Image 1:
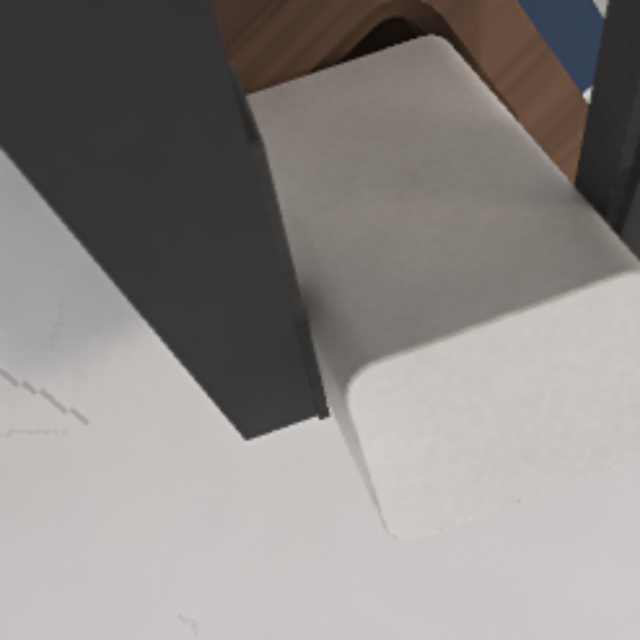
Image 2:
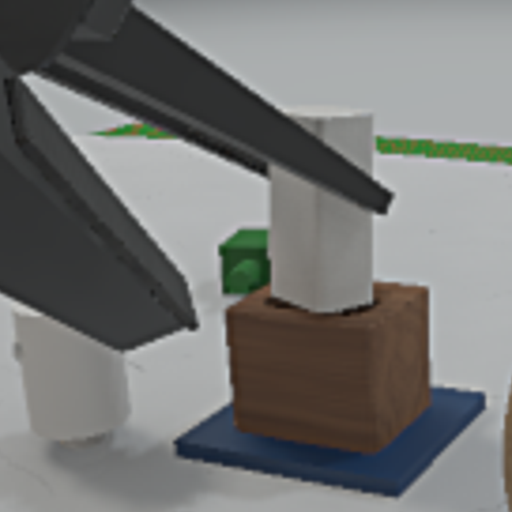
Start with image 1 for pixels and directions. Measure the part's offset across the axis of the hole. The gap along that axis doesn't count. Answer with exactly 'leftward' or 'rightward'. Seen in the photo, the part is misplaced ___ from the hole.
leftward
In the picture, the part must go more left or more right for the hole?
More right
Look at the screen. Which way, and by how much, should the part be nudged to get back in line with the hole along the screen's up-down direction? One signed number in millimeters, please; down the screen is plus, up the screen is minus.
+2.1 mm
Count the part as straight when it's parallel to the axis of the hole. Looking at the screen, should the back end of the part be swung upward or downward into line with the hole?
upward
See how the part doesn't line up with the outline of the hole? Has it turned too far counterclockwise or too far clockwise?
clockwise
